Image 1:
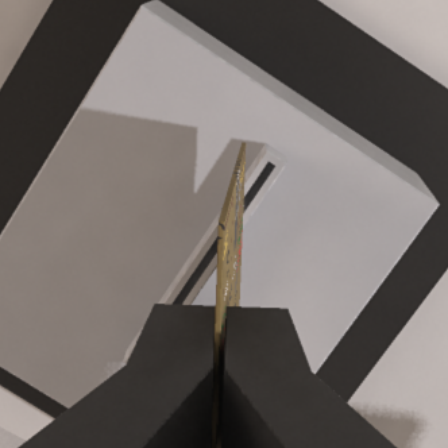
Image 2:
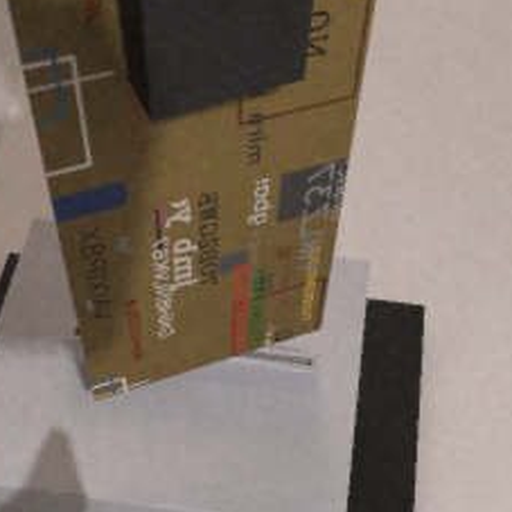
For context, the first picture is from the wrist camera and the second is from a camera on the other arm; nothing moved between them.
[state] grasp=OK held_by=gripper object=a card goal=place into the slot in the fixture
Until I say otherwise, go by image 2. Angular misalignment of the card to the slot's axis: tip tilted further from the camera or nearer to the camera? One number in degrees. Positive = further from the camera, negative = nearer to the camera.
-2
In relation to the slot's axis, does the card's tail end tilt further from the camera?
Yes
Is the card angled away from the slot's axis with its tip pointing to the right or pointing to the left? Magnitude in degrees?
Left, 1°
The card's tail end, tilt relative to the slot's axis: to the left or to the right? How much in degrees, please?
Right, 1°
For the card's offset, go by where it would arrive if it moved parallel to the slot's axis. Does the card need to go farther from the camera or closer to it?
Farther from the camera, by 7.2 mm.
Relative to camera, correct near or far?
Far
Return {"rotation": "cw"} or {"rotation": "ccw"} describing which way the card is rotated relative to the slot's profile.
{"rotation": "ccw"}
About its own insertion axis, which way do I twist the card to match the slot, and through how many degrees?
Clockwise, through 31 degrees.
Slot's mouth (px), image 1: (202, 266)
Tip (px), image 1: (239, 266)
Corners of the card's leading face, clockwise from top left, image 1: (241, 148), (245, 149), (236, 377), (232, 376)
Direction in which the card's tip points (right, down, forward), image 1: [0.07, -0.26, 0.96]
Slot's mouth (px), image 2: (193, 346)
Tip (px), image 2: (211, 362)
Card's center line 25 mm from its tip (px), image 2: (210, 281)
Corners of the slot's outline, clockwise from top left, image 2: (77, 328), (310, 358), (309, 365), (75, 335)
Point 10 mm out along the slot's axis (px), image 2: (191, 318)
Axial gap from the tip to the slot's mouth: 3.3 mm
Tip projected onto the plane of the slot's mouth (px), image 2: (211, 371)
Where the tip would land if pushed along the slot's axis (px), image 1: (239, 262)
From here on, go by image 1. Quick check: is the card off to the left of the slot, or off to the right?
It's off to the right.
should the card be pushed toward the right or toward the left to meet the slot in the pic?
toward the left
